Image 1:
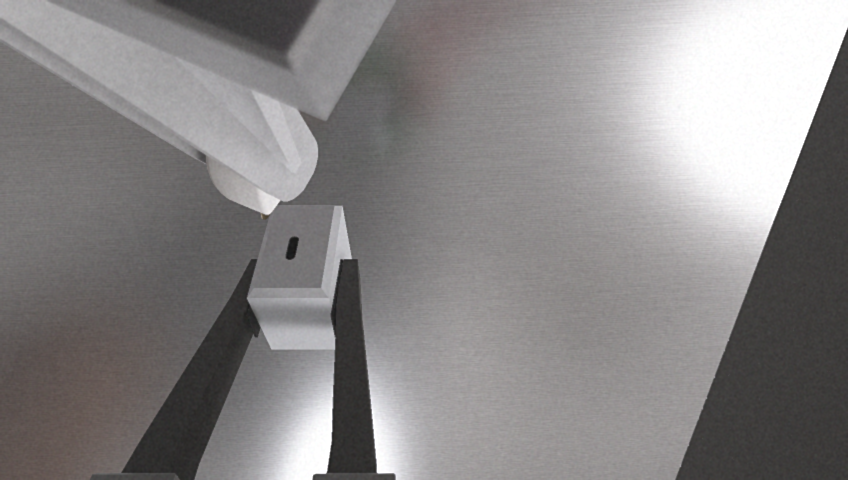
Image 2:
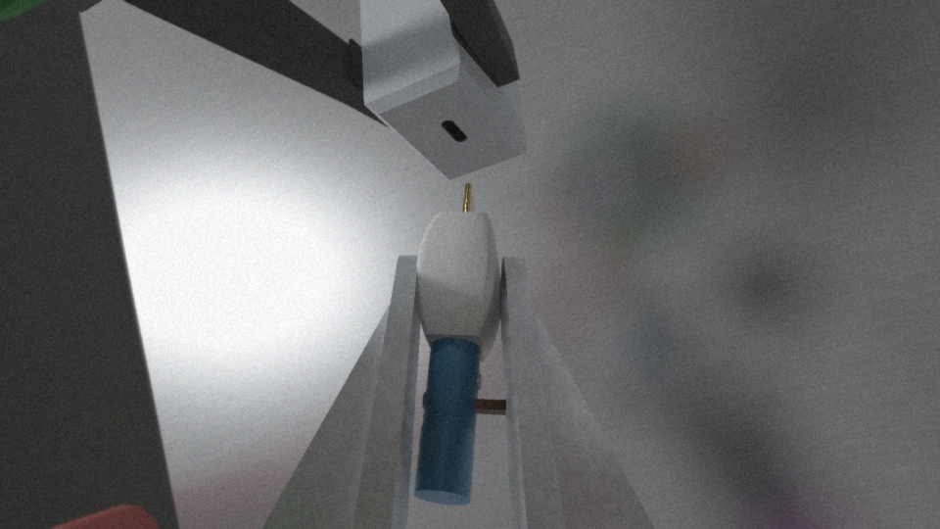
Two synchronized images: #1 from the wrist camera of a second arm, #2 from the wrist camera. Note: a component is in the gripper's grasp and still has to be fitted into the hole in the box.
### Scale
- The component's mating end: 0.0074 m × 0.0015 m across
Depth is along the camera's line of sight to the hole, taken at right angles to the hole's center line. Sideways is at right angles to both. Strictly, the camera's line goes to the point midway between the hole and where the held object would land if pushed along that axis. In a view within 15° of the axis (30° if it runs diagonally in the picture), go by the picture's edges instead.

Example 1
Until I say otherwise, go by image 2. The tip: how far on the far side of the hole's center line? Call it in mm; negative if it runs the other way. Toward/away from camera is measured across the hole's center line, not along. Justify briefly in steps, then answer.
Image 2: tip at (469, 192), hole at (454, 131)
Image 1: tip at (270, 209), hole at (292, 247)
Let g be the gap along the axis, d the offset away from image 2's camera, and s the offset to the right in image 2
s ≈ 1.8 mm
In image 2 it looks 12.4 mm out along the axis: 0.81 g + 0.58 d = 12.4
In image 1 it looks -2.3 mm across the axis (right is positive): 0.72 d - 0.69 s = -2.3
Solving: g = 16.4 mm, d = -1.5 mm
So: -1.5
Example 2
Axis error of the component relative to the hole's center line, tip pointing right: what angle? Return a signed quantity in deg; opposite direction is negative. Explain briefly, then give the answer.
Tip at (469, 192)
50 mm back along its center line: (447, 442)
If it were straight, that would be at (499, 444)
The difference has a component of 50.7 px left
At about 5.89 px/mm, that's 50.7 / 5.89 = 8.6 mm
Its rear end leans asin(8.6 / 50) = 10° that way, so its tip points right
So: 10
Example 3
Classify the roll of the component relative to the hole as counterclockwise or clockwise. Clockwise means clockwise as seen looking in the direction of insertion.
Clockwise
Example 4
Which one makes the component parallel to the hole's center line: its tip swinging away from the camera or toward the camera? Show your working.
If it were straight, the component would be seen about 60° from end-on
It's seen about 57° from end-on
Its rear end leans 60 - 57 = 3° toward the camera, so its tip points away from the camera
So: Toward
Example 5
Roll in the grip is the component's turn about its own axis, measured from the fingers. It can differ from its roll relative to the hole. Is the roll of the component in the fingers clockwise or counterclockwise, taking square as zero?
Counterclockwise
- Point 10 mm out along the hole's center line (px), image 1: (284, 224)
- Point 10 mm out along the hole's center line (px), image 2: (458, 170)
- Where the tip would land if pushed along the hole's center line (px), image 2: (462, 126)
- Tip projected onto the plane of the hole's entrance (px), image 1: (284, 249)
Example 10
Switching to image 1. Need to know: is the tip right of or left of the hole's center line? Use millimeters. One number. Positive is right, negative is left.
-2.3
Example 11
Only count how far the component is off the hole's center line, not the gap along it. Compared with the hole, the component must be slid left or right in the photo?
Right
